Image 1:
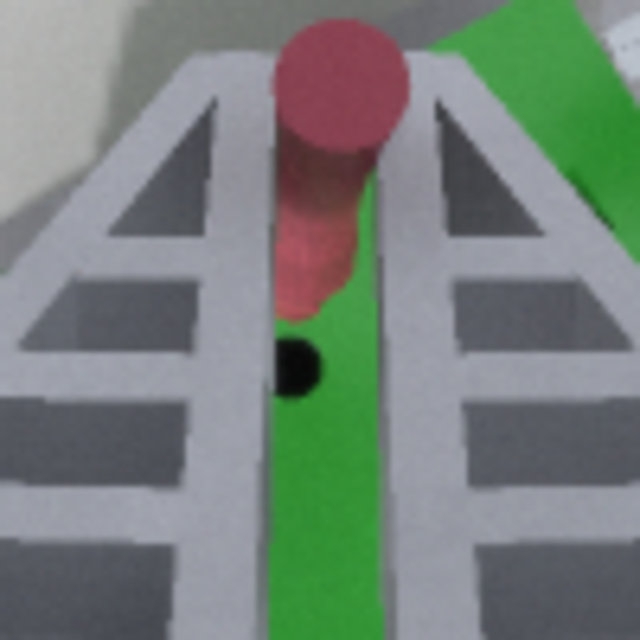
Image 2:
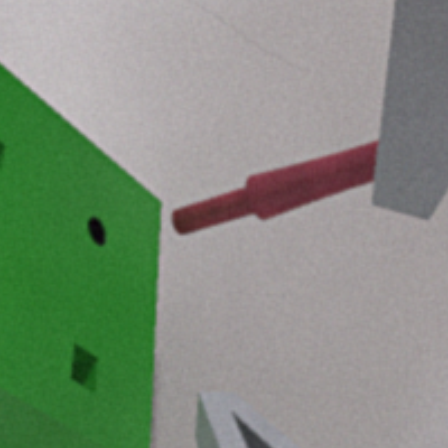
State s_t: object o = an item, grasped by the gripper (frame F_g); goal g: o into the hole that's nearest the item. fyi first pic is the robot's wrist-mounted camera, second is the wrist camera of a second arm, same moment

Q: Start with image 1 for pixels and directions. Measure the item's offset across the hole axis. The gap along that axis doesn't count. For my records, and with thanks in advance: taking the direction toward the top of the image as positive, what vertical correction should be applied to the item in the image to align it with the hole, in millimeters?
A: -2 mm
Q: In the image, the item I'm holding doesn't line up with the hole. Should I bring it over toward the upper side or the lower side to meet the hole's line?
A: lower
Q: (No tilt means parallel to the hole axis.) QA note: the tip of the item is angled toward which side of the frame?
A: Left
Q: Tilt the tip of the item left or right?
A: Right
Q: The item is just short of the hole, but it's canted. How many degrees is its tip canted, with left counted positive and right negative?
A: +3°
